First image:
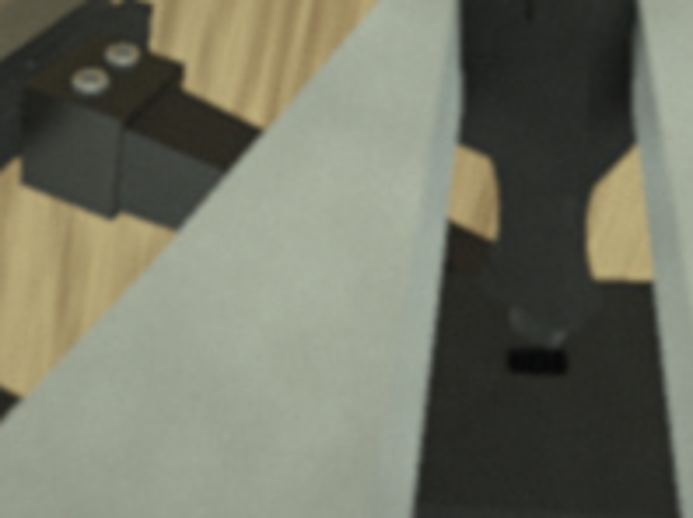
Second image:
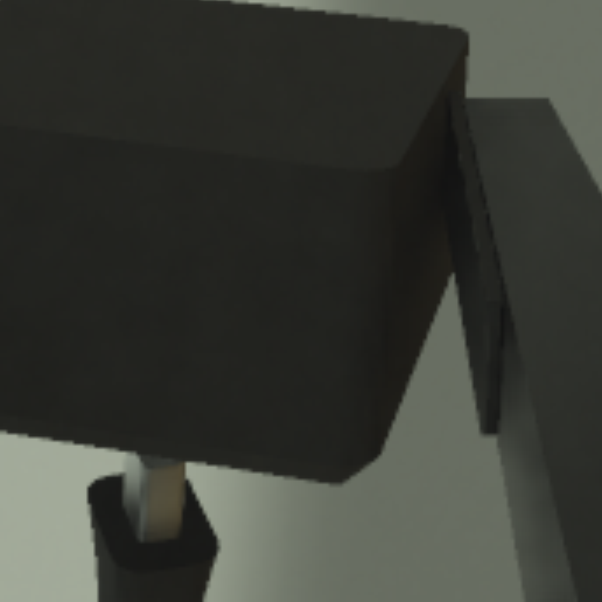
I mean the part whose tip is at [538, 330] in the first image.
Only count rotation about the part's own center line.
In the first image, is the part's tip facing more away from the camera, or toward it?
away

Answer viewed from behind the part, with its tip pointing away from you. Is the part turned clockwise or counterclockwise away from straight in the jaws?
clockwise
